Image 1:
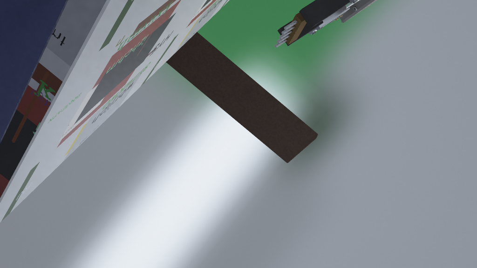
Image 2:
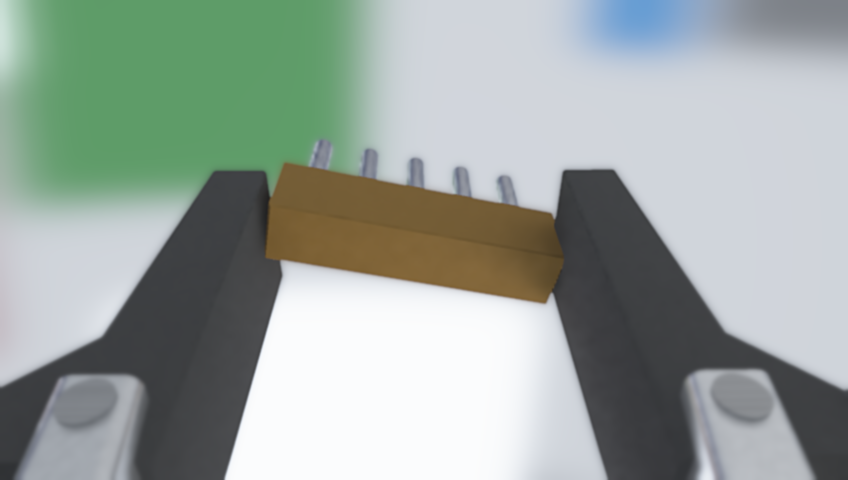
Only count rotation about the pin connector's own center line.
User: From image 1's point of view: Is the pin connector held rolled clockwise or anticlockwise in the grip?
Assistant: anticlockwise
